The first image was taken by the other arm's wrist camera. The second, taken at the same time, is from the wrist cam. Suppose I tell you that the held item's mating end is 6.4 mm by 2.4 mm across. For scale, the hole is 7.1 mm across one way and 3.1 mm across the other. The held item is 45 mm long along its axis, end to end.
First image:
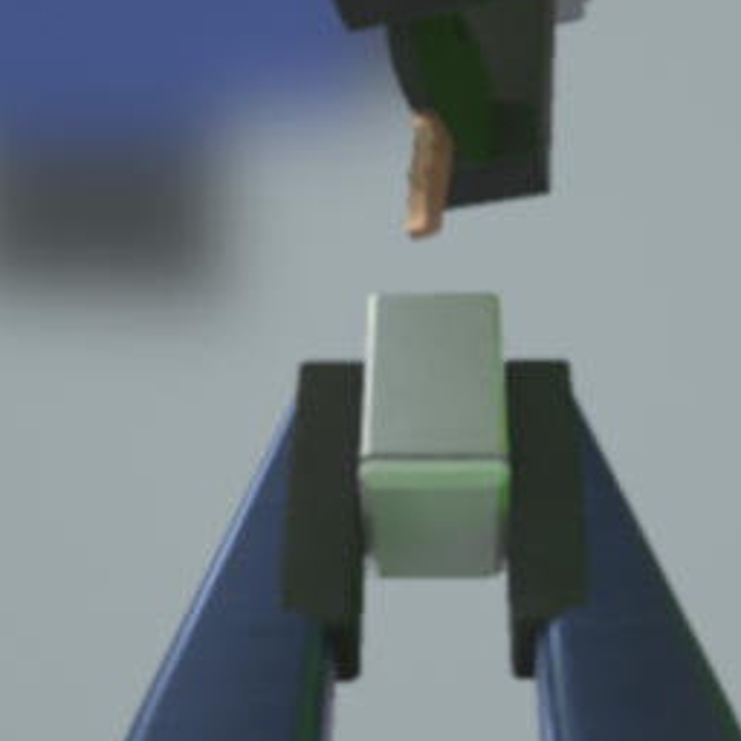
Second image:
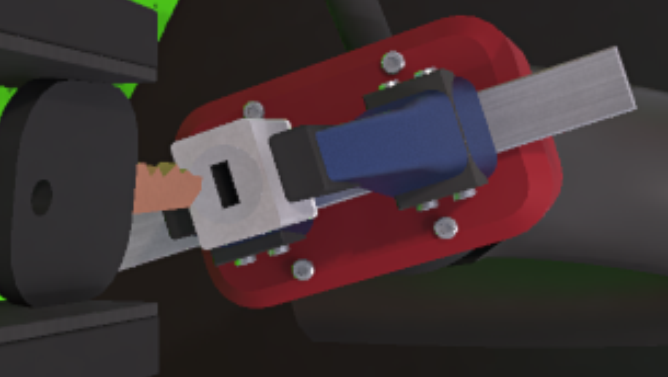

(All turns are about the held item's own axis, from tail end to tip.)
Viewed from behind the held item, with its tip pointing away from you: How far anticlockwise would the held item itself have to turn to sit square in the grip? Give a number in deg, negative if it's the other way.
+8

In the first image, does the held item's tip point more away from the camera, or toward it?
toward
